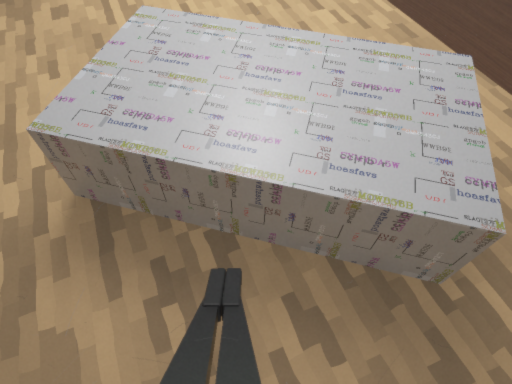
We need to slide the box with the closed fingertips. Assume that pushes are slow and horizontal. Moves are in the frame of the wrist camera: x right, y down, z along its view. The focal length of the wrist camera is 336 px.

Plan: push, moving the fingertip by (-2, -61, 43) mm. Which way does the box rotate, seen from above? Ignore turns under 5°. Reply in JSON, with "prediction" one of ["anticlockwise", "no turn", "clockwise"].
{"prediction": "clockwise"}

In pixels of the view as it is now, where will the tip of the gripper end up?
(230, 151)

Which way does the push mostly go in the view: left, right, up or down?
up

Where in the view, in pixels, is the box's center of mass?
(271, 126)

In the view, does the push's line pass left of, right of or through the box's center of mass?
Left of it
